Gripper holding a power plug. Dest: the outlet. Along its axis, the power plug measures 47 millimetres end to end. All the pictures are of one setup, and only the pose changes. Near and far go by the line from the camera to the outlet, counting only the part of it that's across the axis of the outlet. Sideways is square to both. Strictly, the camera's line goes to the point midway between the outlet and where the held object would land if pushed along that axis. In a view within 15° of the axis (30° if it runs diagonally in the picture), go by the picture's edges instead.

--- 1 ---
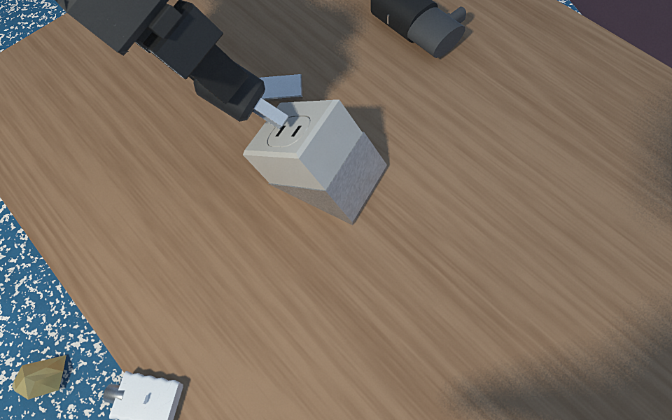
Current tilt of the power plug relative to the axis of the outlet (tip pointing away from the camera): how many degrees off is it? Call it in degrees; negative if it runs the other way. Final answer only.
-26
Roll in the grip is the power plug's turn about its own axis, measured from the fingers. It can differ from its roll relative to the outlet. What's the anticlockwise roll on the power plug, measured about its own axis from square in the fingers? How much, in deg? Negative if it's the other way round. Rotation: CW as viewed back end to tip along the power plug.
8
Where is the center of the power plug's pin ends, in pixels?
(284, 123)

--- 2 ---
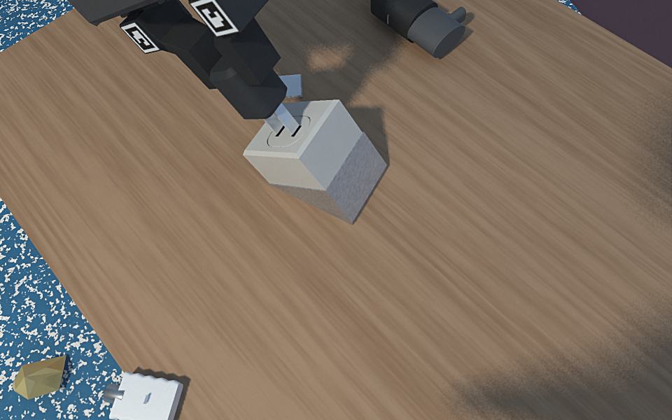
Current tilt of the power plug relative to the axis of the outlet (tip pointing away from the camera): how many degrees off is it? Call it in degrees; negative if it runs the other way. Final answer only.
0
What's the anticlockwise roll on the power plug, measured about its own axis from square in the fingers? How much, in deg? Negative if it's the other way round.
0
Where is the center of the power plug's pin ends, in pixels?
(287, 130)

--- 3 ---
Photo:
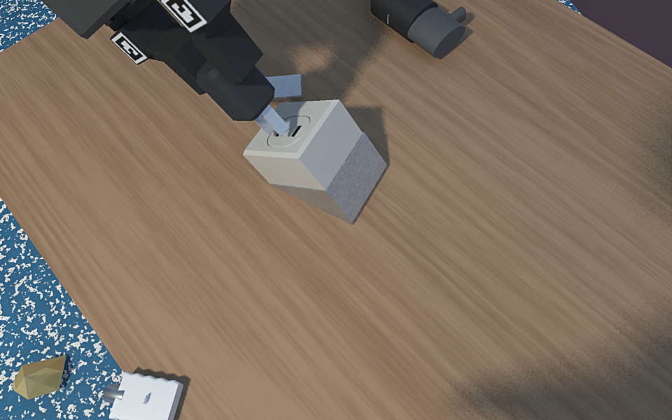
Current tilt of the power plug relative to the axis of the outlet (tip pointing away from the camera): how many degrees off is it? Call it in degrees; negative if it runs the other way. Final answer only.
-4
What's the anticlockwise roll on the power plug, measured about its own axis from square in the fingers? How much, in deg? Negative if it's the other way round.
-7
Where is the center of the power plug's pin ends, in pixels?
(279, 131)

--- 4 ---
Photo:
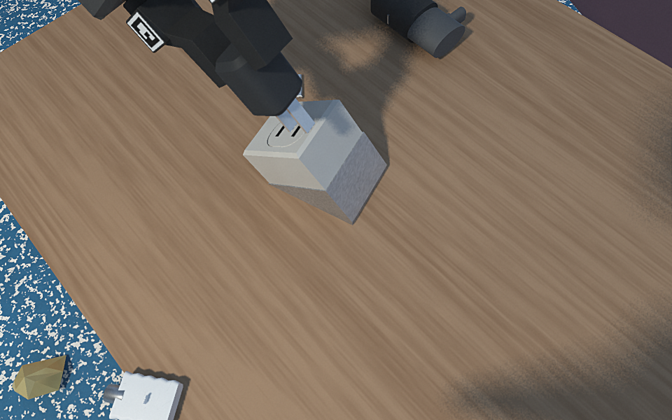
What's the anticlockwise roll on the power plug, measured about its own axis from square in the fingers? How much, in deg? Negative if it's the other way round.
-4
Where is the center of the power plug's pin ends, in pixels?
(302, 128)

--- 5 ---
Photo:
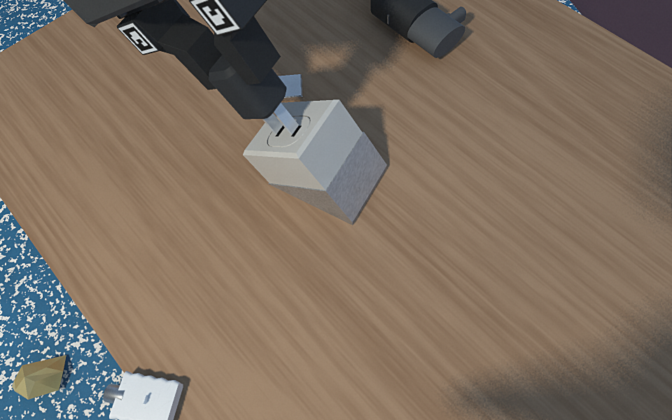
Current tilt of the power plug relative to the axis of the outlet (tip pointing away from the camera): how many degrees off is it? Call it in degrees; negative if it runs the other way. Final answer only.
0
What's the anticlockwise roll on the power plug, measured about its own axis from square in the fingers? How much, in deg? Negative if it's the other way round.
-2
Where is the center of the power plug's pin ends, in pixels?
(287, 130)

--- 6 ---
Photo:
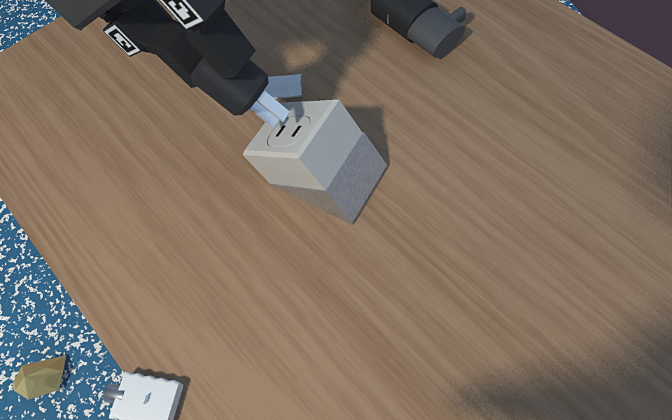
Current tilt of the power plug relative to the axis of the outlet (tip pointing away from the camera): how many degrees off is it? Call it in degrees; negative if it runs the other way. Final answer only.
-17
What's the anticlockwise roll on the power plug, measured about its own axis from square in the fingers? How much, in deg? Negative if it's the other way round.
0
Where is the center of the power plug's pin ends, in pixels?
(281, 120)

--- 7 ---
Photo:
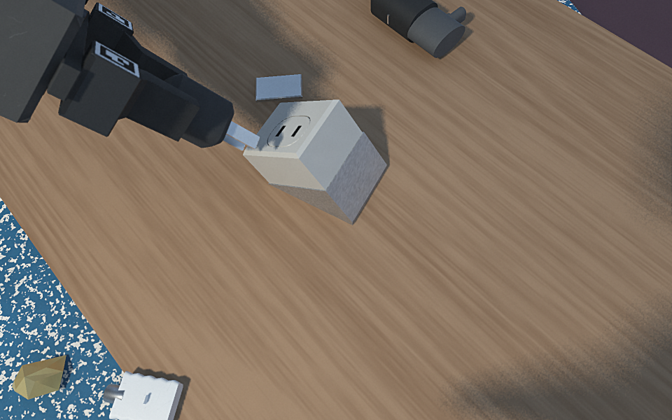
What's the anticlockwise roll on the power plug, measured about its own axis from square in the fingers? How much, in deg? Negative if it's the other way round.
32
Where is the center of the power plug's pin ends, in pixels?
(250, 144)

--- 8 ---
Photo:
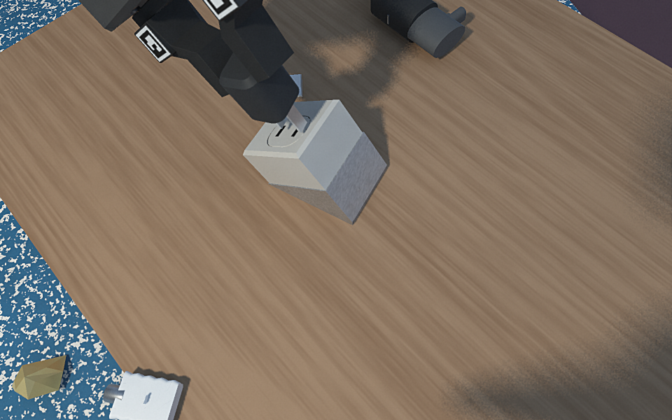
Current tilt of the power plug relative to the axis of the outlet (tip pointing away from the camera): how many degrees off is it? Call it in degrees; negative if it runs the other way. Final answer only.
16
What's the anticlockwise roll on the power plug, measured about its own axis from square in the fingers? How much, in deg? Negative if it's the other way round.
-3
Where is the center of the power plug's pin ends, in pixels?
(293, 125)
